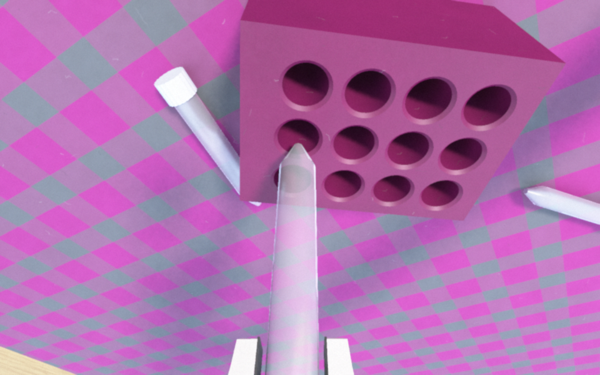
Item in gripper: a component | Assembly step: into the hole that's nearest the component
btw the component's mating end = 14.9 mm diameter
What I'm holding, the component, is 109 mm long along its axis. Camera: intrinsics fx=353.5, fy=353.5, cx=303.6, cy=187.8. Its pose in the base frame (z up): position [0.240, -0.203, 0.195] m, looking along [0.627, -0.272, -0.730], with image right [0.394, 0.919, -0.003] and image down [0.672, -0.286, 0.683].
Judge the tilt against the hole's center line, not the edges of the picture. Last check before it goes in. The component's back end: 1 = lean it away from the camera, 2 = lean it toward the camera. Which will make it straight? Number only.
2

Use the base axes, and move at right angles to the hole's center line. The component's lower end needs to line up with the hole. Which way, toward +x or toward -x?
-x

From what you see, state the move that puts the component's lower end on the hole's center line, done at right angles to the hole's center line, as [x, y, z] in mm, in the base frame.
[-3.0, 1.4, 0.0]

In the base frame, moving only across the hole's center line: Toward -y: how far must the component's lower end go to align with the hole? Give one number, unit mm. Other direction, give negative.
-1.4

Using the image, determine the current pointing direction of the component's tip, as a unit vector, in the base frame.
[-0.10, 0.05, -0.99]

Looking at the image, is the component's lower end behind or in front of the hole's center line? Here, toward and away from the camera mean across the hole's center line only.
Behind

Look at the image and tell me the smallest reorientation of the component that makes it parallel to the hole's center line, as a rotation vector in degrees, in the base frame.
[-3, -6, 0]

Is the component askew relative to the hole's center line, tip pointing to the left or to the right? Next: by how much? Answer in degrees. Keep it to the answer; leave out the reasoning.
0 degrees
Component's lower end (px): (298, 146)
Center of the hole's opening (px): (298, 139)
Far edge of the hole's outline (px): (297, 156)
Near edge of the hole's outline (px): (298, 121)
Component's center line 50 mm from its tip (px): (295, 244)
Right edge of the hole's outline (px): (319, 140)
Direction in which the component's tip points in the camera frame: [0.01, -0.76, 0.65]
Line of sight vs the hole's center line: 35 degrees

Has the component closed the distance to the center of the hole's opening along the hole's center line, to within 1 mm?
Yes
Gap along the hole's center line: 0.4 mm
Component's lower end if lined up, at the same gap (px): (298, 140)
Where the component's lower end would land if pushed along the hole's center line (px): (298, 145)
